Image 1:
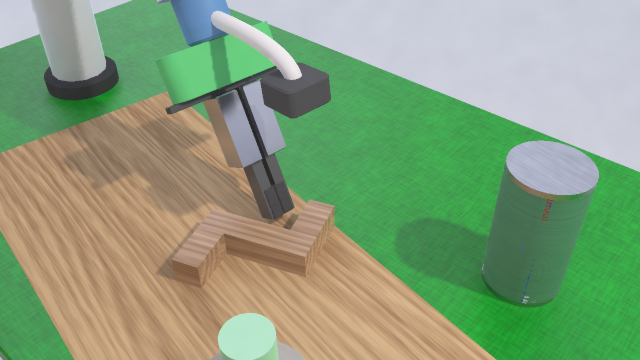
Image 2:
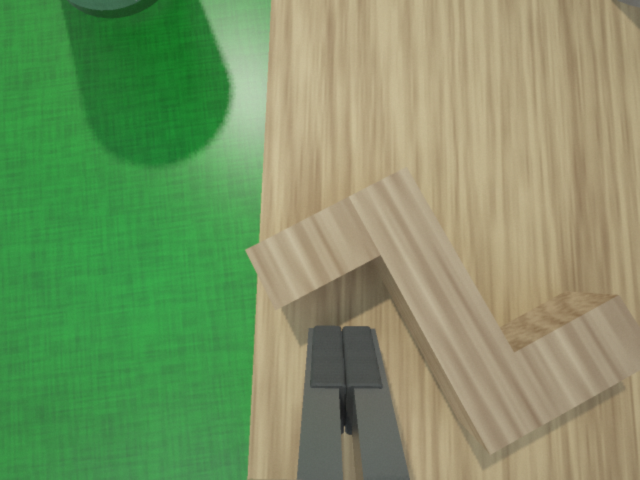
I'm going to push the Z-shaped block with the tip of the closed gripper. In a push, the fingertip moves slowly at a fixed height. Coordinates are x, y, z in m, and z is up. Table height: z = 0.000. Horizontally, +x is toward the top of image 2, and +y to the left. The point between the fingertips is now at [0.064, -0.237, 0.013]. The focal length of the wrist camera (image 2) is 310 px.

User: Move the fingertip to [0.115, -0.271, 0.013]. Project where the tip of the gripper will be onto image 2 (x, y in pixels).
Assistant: [420, 224]

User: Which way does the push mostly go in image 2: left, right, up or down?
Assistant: up

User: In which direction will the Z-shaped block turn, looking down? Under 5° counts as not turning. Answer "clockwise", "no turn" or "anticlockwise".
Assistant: clockwise

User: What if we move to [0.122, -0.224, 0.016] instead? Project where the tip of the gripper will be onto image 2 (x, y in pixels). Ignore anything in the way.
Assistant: [308, 206]

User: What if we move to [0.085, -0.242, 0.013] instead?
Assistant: [351, 297]
